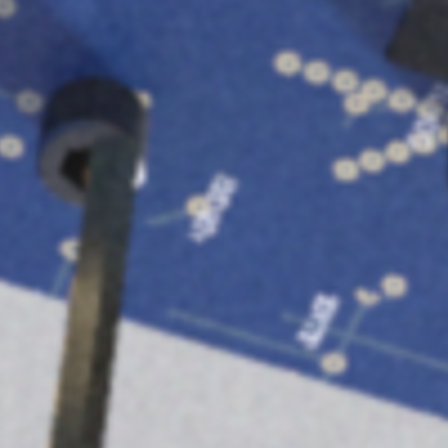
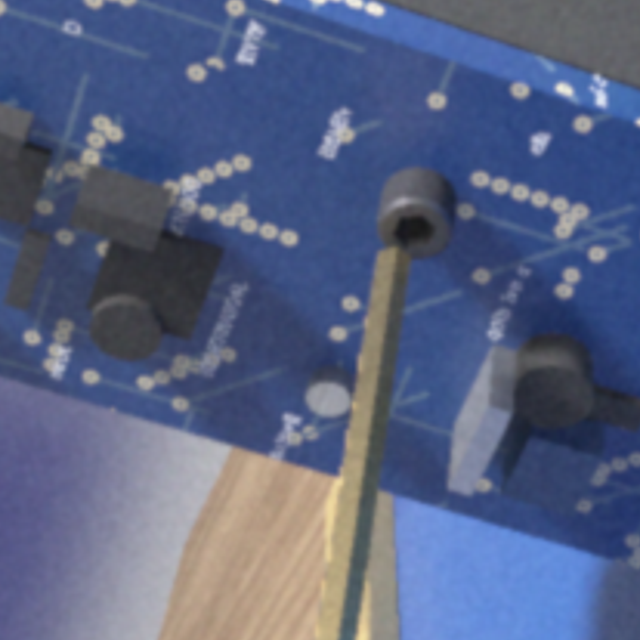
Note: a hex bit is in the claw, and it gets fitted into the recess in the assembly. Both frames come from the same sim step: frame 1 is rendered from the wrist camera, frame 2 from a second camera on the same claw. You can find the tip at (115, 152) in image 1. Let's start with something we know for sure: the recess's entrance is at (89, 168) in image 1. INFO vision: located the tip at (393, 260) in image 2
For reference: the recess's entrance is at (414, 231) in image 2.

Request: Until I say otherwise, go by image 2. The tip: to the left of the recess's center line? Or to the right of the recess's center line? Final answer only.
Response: Left
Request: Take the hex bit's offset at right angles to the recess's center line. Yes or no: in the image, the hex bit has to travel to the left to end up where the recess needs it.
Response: No
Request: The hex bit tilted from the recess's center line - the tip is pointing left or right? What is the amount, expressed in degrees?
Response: 0.0 deg
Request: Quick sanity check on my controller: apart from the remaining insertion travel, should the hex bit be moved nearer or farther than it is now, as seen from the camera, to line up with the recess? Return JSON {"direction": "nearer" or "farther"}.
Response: {"direction": "nearer"}
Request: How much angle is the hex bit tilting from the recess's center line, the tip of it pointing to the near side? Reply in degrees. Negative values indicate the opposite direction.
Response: 0.0
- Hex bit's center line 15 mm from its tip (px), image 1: (93, 315)
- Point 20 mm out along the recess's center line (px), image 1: (56, 391)
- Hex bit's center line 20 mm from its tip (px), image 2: (370, 414)
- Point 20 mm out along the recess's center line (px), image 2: (393, 382)
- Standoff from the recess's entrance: 1.2 mm
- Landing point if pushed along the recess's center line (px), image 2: (395, 251)
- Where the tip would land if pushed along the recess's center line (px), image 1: (117, 139)
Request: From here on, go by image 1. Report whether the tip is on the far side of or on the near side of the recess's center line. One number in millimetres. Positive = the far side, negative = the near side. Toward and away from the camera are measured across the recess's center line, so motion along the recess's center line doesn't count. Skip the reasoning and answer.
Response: -2.4
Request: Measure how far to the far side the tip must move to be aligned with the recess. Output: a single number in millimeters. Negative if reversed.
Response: 2.4
